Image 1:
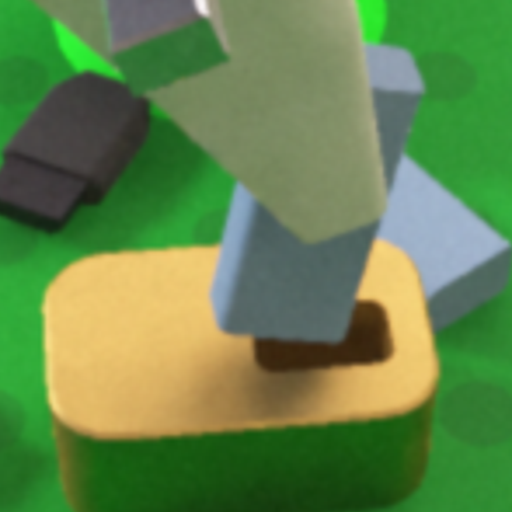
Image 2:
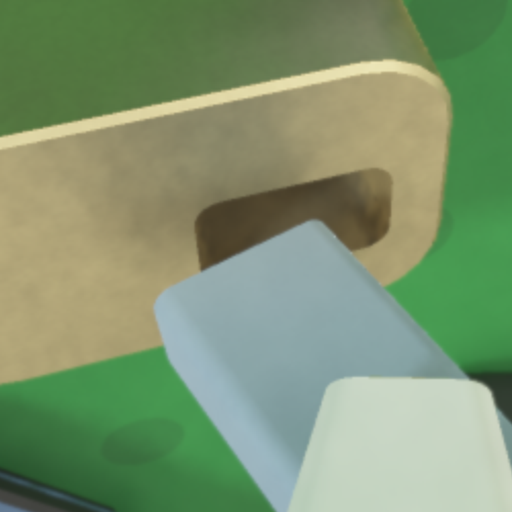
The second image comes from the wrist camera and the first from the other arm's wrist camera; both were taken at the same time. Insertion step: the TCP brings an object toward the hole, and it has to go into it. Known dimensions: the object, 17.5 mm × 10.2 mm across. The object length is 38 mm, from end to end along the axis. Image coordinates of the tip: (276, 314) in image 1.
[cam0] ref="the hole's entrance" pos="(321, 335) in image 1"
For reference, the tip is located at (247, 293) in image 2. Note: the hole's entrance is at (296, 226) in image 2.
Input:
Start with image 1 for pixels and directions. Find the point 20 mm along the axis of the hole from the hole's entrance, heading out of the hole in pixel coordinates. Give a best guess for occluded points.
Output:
(326, 232)
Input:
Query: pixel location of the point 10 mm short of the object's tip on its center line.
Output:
(293, 254)
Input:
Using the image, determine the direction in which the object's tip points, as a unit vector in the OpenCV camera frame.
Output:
[-0.23, 0.72, 0.66]
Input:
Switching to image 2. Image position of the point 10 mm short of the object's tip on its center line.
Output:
(302, 360)
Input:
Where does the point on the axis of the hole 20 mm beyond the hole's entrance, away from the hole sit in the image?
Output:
(361, 399)
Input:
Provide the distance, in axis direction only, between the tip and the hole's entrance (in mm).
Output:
5.8
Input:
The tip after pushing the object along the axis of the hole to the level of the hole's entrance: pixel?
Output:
(231, 246)
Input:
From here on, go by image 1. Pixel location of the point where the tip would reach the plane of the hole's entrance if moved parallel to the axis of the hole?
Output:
(276, 343)
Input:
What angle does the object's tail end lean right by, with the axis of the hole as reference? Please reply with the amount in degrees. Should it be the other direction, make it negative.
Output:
+12
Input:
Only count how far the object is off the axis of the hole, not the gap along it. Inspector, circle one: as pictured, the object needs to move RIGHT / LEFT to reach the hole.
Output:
Right
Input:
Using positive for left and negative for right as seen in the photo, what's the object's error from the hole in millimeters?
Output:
+6.1 mm
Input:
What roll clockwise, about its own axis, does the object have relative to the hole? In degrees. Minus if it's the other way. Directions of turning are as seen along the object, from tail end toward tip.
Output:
-2
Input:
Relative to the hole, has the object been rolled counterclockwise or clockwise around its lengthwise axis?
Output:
Counterclockwise
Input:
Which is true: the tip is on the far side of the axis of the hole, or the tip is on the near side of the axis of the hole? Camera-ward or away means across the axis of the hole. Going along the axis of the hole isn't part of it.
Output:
Near side
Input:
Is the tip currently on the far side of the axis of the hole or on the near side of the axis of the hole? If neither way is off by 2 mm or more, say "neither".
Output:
neither
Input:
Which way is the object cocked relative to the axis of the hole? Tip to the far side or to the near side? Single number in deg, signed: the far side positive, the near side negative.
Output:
-12
